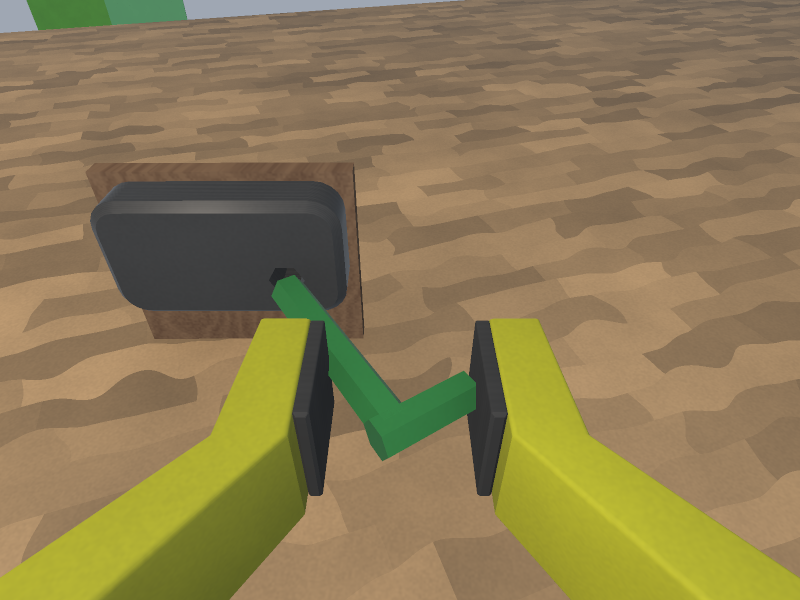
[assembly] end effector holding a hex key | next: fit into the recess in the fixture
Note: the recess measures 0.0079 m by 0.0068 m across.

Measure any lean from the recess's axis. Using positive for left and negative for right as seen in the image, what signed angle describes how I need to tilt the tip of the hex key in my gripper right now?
-31°

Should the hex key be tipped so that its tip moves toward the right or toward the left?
Its tip should move toward the right.

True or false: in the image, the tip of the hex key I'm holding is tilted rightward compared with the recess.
False
